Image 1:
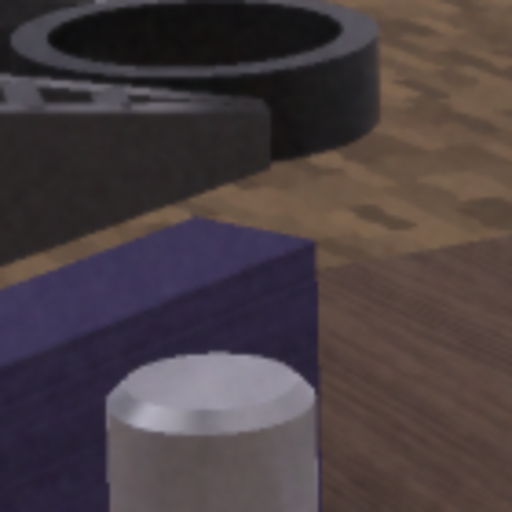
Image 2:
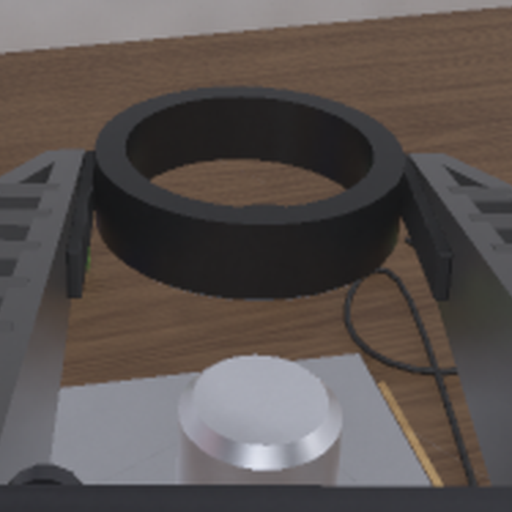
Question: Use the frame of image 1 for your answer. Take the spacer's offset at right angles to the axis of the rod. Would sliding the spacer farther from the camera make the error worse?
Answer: Yes
